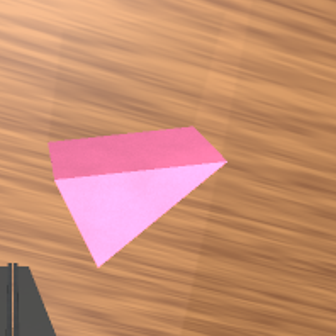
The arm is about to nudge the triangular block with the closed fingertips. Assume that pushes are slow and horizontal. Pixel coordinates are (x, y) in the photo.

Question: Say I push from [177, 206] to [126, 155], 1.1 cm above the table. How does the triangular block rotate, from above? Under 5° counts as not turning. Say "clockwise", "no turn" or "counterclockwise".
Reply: counterclockwise
